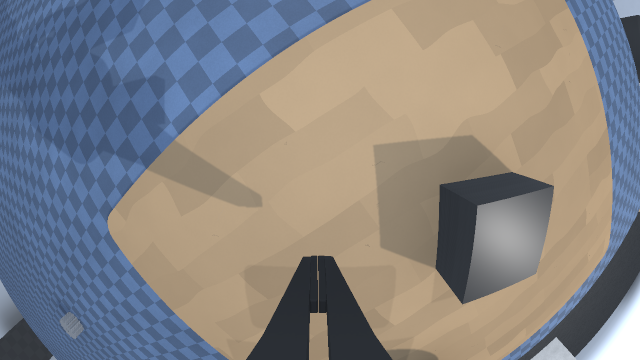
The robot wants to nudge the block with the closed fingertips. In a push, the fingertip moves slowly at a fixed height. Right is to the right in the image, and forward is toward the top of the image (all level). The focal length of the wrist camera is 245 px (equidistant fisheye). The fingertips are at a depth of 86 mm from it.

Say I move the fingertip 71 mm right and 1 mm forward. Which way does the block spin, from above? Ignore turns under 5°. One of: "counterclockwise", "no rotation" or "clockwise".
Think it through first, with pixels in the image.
The push goes from (317, 261) to (483, 246).
In the image, it goes mostly right.
The center of mass is at (494, 232). Projected to the push's height, it's at (506, 241).
The push's line passes through the center of mass.
Pushing right, through the center of mass, slides it with almost no turn.
Answer: no rotation
